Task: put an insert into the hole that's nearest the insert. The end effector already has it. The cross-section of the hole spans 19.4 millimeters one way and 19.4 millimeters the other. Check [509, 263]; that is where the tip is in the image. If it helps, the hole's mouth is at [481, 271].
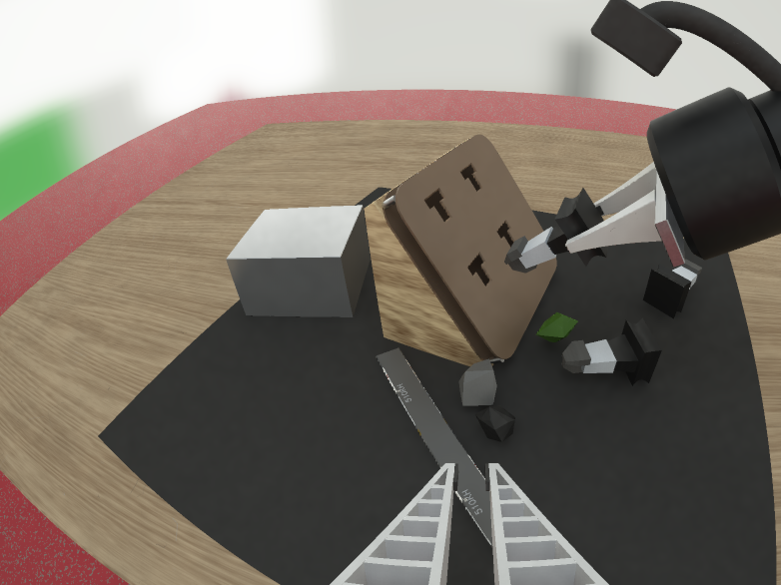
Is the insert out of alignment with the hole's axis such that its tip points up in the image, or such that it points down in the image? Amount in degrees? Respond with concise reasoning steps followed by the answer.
Tip at [509, 263]
50 mm back along its center line: [576, 229]
If it were straight, that would be at [578, 238]
The difference has a component of 8.8 px up in the image
At about 1.73 px/mm, that's 8.8 / 1.73 = 5.1 mm
Its back end leans asin(5.1 / 50) = 6° that way, so its tip points down in the image
Answer: 6 degrees down
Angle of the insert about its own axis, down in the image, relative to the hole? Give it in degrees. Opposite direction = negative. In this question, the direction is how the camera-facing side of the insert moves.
+1
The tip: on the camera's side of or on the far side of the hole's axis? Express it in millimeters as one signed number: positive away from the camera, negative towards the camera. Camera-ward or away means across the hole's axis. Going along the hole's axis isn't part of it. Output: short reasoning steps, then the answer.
Tip at [509, 263], hole at [481, 271]
Gap along the axis ≈ 28.9 mm
Pushed straight in, it lands at [475, 276]
Its miss has a component of 7.8 px towards the camera
Scale that way ≈ 0.87 px/mm
Offset = 7.8 / 0.87 = 9.0 mm
Answer: -9.0
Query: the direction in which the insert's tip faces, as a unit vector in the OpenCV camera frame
[-0.74, 0.39, 0.55]
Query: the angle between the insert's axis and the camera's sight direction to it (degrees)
61
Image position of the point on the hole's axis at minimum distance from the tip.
[515, 259]
